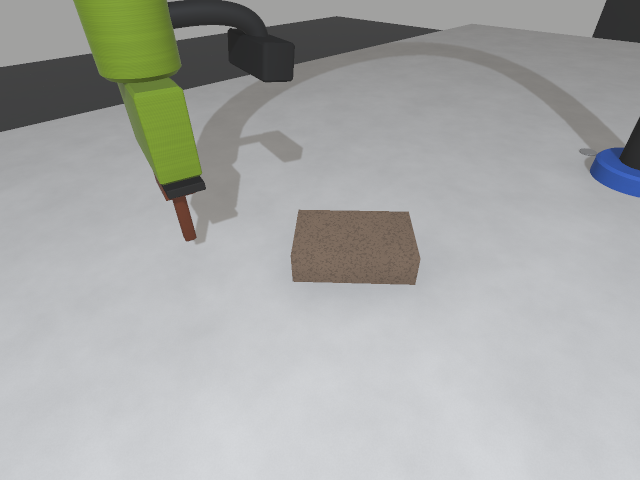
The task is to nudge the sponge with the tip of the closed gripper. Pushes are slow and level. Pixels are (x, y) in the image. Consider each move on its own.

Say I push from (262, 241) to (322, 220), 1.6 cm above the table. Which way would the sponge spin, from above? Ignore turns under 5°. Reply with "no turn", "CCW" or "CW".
CW

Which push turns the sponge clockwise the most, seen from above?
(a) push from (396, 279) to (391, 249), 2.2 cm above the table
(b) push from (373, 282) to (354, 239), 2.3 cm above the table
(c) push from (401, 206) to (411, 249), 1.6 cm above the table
(c)

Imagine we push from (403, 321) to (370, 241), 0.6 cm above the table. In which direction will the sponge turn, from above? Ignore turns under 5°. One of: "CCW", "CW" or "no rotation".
CCW
